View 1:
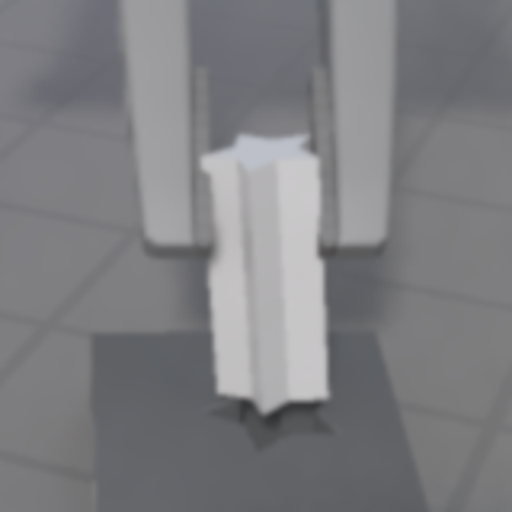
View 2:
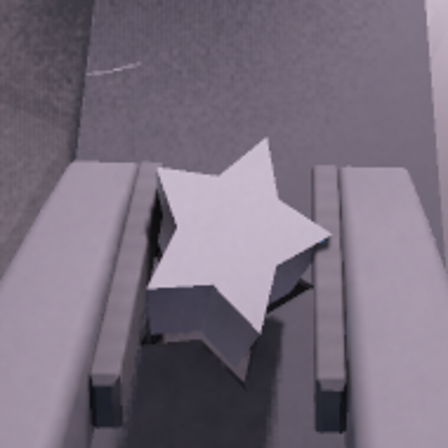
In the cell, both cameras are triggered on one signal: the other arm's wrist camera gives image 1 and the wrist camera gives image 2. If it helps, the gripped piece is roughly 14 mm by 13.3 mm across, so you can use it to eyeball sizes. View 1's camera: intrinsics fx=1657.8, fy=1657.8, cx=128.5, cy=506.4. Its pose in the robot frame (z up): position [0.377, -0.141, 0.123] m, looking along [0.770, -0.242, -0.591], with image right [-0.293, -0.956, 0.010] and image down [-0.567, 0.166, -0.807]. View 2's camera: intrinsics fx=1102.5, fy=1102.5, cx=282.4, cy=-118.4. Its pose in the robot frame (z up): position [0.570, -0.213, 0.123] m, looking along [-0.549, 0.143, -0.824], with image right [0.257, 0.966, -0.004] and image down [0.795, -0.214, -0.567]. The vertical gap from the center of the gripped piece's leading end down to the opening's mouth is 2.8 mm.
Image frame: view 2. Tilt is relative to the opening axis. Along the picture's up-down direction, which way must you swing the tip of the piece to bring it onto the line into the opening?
Downward

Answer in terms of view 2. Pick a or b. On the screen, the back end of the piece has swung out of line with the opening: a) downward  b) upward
a

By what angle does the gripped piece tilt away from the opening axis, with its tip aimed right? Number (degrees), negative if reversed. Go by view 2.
-6

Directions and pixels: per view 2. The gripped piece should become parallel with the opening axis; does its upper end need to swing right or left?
Left

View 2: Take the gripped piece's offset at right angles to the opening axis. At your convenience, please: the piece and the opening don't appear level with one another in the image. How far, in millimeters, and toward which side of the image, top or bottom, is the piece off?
Toward the bottom, 0.9 mm

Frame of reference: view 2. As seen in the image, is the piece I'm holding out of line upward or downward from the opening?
downward

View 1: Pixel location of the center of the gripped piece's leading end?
[276, 387]

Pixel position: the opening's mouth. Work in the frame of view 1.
[275, 410]

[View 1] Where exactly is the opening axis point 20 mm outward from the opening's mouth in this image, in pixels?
[285, 269]

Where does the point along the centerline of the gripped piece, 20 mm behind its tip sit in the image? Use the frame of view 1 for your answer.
[268, 237]

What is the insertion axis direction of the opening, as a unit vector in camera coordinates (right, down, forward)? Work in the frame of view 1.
[-0.01, 0.81, 0.59]

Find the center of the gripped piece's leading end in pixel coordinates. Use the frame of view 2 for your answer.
[215, 289]

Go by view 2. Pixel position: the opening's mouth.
[217, 287]

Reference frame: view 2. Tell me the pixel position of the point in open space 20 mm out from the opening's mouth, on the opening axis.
[205, 225]

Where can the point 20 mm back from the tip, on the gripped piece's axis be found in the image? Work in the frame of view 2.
[225, 254]

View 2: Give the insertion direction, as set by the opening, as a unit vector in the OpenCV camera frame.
[0.00, 0.57, 0.82]

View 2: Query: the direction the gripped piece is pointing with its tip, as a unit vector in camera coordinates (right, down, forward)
[-0.10, 0.47, 0.88]

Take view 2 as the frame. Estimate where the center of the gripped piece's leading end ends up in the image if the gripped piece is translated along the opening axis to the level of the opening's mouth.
[216, 296]

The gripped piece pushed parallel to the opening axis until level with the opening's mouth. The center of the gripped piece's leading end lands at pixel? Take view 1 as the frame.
[274, 406]

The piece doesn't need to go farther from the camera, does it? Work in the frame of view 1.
No, it doesn't.

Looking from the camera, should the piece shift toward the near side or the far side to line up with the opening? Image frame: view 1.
Near side
